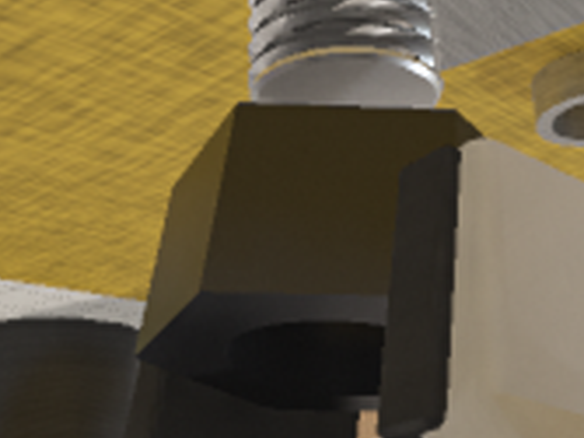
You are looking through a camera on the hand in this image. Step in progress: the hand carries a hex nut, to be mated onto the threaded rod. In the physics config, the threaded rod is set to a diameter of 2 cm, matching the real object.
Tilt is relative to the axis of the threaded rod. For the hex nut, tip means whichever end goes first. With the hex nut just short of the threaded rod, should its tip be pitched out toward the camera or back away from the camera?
Out toward the camera
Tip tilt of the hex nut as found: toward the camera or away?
As found, the tip is tilted 6° away from the camera.
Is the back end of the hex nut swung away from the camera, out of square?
No
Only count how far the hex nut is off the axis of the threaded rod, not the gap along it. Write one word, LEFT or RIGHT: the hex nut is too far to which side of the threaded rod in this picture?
RIGHT
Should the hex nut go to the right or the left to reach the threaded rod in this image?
The left
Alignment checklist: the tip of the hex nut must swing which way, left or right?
left
